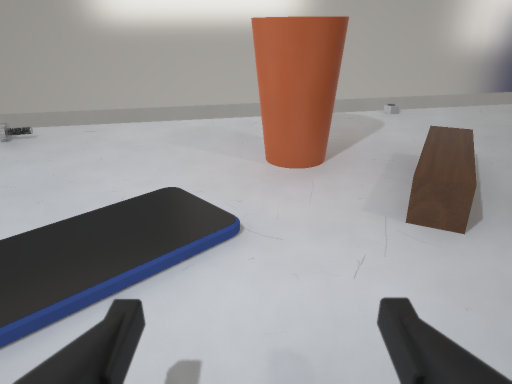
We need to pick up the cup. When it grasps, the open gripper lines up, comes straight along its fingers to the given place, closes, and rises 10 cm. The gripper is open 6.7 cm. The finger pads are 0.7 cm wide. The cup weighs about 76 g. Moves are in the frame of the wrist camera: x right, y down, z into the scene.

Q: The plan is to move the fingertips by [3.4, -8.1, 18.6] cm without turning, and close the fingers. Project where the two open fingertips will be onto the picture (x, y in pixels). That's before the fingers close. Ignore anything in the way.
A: [257, 131] and [344, 130]

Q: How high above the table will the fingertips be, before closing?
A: 3.4 cm

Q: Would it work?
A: No
